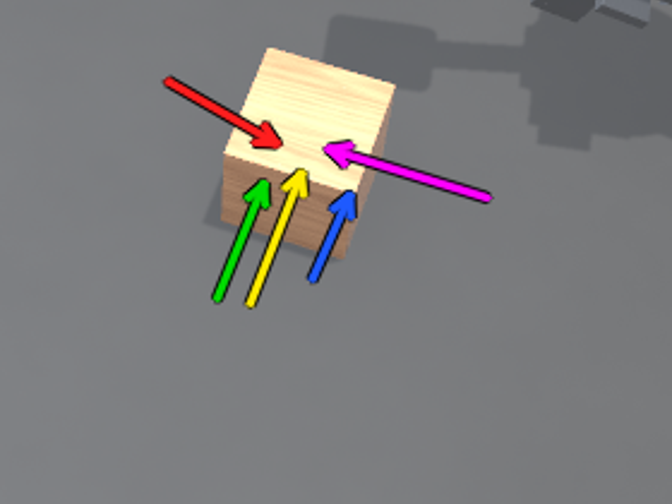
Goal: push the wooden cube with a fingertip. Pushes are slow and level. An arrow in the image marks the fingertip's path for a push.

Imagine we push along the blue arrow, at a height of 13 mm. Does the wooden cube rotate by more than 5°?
Yes.
